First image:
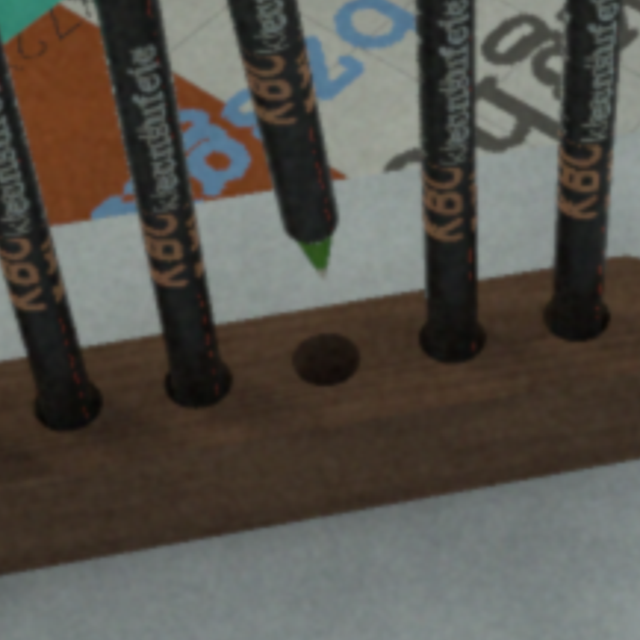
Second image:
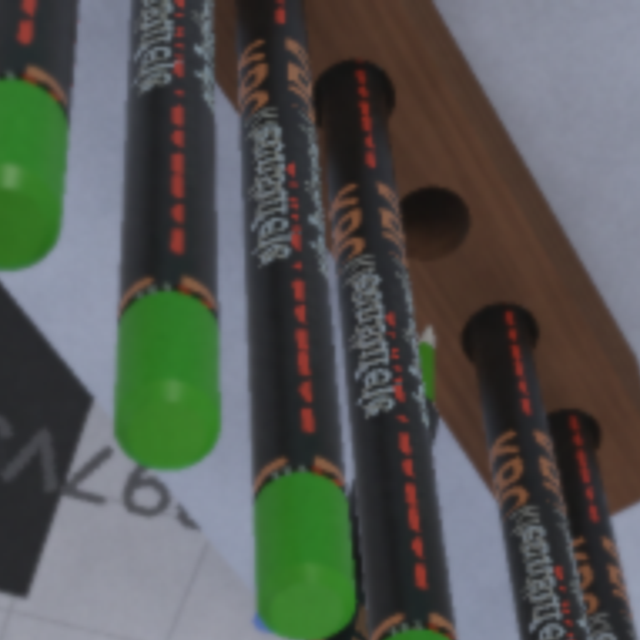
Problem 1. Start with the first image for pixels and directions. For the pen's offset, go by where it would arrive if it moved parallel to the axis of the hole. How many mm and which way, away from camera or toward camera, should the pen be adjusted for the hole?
2 mm away from the camera.
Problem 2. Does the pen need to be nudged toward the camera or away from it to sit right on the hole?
Away from it
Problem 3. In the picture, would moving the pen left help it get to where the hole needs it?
Yes
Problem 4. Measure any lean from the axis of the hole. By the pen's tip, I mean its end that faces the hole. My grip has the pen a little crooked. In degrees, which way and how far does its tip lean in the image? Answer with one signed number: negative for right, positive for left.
-3°
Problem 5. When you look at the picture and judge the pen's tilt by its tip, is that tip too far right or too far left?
The tip is too far right.
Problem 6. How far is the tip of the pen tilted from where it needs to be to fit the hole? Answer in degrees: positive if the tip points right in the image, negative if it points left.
+3°
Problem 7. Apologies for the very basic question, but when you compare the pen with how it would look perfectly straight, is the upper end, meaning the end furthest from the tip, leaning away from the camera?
No
